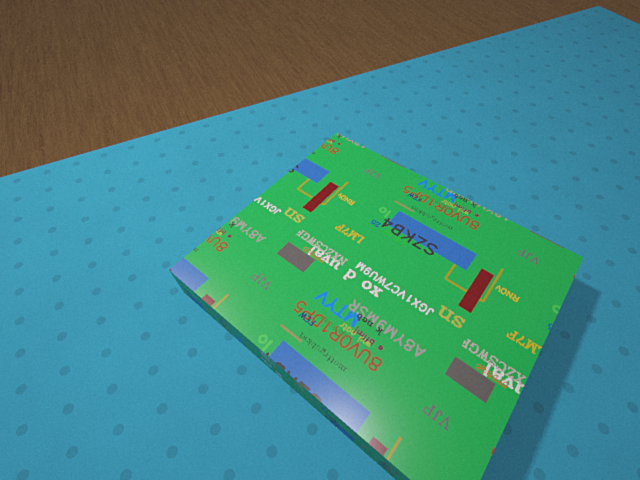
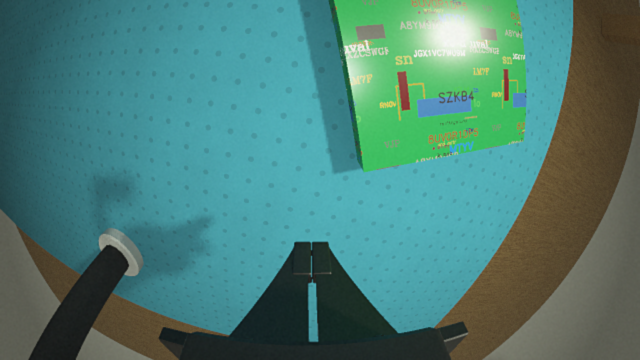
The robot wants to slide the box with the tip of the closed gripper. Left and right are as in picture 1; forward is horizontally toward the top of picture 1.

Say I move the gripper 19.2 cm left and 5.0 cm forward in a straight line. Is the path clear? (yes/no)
yes
